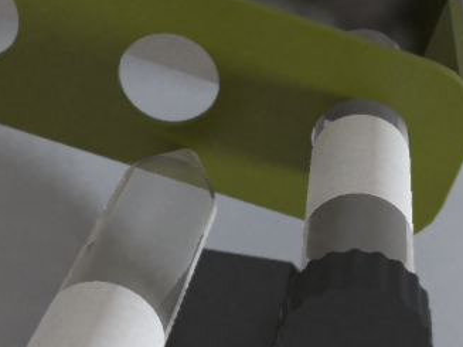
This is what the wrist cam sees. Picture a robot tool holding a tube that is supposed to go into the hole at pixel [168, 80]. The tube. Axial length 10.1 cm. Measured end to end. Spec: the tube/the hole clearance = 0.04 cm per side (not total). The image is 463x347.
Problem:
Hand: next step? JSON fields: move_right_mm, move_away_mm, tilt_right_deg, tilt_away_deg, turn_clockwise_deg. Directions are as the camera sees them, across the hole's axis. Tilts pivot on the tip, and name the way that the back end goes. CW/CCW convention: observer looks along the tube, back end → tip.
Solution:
{"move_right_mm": -6.9, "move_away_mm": -12.7, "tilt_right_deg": 5, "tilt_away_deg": 0, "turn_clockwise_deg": 0}
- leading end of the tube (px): (186,158)
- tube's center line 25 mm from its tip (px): (150,235)
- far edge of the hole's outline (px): (154,123)
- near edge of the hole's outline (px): (182,36)
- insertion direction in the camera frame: [0.03, -0.49, 0.87]
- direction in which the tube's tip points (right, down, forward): [0.11, -0.47, 0.87]
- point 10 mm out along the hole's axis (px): (158,108)
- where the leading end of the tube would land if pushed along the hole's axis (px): (187,158)
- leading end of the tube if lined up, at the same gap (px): (167,81)
